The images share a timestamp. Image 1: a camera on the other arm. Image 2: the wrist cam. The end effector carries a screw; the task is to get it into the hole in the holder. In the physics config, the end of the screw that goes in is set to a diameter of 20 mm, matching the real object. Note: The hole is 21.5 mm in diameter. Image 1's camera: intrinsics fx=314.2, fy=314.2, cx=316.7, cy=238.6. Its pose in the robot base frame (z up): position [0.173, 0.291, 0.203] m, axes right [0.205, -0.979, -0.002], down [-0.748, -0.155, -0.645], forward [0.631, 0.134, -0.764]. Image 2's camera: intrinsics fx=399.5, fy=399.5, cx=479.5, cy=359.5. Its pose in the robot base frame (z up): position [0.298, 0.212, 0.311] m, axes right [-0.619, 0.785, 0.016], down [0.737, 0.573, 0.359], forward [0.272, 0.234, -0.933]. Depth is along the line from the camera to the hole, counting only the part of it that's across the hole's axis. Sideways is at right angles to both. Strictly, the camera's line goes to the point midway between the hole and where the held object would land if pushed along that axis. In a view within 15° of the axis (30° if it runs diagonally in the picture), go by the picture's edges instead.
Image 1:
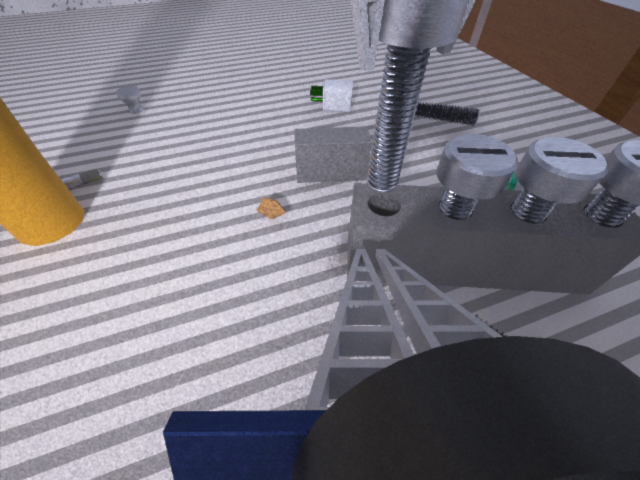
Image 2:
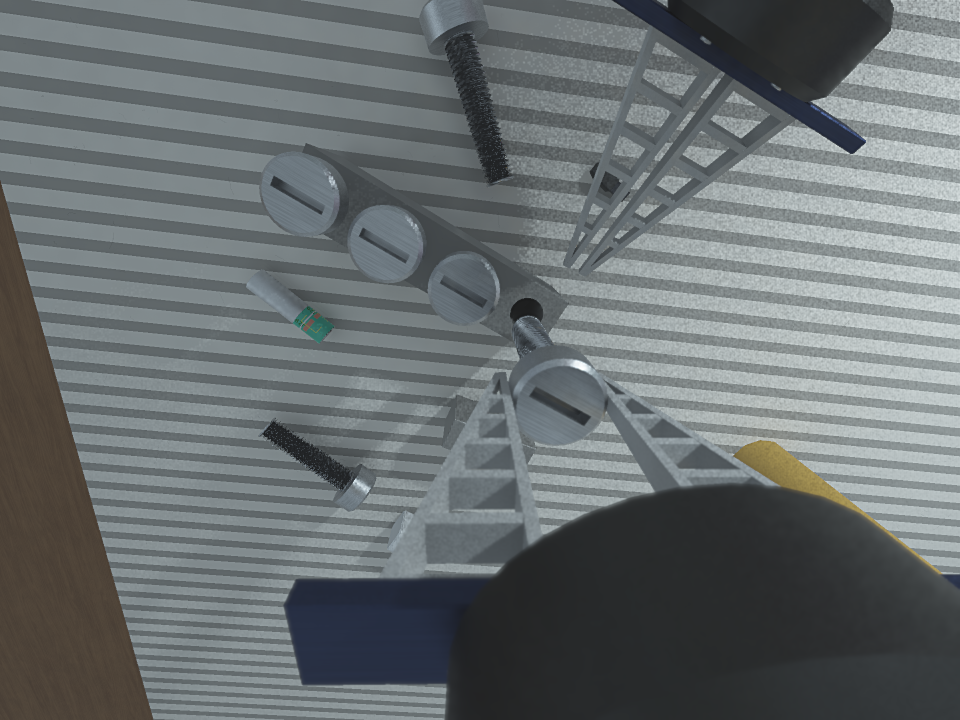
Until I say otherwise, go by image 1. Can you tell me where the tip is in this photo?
(382, 182)
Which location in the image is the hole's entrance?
(384, 204)
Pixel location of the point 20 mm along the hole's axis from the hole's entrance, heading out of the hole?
(389, 180)
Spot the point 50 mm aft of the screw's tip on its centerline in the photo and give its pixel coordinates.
(397, 106)
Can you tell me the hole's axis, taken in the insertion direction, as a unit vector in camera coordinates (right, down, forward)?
[0.00, 0.65, 0.76]
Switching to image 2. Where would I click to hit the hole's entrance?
(526, 314)
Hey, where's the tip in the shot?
(527, 330)
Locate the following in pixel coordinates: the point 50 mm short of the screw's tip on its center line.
(539, 359)
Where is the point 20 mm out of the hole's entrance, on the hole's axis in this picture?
(530, 322)
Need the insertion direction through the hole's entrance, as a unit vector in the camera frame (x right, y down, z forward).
[-0.02, -0.36, 0.93]
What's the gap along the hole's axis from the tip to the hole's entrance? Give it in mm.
12.5 mm
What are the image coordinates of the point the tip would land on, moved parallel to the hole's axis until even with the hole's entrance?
(524, 325)
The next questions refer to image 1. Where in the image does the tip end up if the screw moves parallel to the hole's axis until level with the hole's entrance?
(379, 197)
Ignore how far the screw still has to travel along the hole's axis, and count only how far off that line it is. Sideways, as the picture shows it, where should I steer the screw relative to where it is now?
Further right
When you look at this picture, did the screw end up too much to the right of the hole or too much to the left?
left
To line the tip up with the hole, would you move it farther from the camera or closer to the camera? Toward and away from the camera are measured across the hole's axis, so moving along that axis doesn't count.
Closer
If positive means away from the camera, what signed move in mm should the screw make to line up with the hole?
-6.0 mm
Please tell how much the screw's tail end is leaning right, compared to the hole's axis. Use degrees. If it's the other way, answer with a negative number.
0
